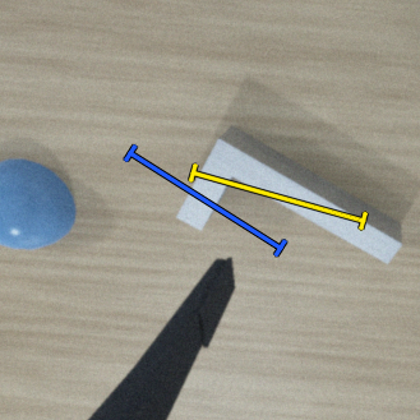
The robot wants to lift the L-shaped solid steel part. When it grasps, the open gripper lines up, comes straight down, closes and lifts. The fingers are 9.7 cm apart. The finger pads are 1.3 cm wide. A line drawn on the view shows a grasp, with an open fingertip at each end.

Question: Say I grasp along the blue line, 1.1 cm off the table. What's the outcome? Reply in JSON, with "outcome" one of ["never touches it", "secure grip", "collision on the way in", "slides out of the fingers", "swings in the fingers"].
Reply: {"outcome": "secure grip"}
